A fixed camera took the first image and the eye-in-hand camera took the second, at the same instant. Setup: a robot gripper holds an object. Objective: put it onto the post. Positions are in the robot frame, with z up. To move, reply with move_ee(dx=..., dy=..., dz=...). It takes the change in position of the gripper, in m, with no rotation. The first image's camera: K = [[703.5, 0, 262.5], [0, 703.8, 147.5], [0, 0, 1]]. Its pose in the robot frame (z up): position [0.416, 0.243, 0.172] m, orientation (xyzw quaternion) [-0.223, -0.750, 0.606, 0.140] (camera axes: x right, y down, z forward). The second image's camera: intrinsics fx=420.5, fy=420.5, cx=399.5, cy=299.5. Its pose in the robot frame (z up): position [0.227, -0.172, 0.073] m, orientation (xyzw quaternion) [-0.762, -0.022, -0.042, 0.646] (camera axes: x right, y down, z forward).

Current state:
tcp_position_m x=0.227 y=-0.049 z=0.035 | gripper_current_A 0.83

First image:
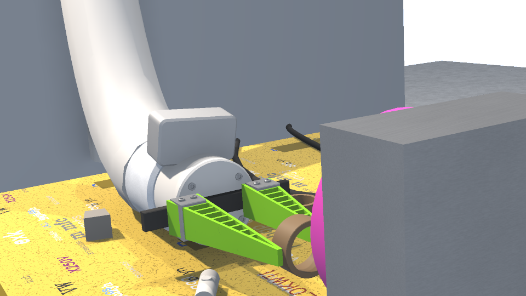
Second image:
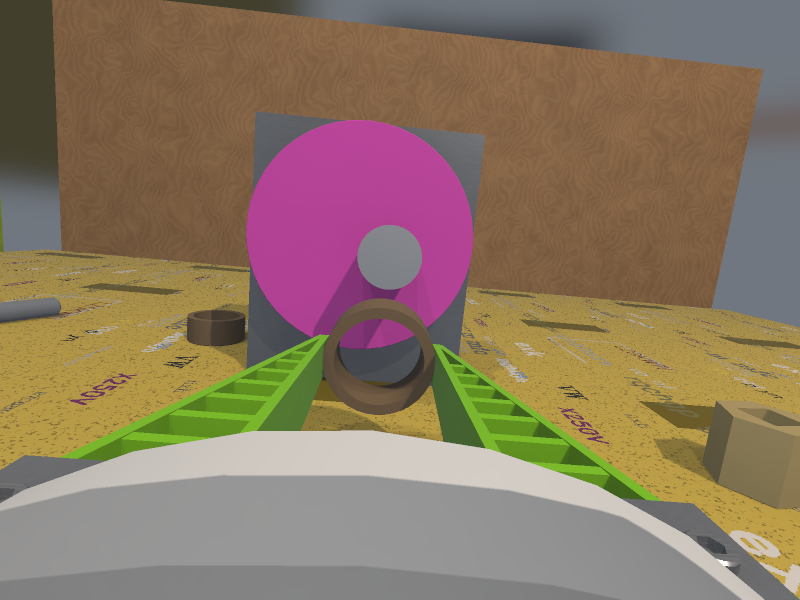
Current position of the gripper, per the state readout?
x=0.227 y=-0.049 z=0.035
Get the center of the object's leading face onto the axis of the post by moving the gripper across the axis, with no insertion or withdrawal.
move_ee(dx=0.001, dy=0.000, dz=0.026)
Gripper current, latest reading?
0.83 A
